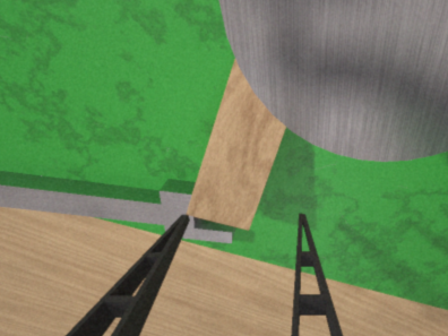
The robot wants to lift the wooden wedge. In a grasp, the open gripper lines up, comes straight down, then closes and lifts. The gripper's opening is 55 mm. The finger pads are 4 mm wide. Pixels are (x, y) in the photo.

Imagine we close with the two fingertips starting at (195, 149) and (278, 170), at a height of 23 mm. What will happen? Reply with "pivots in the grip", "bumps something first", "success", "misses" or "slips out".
success
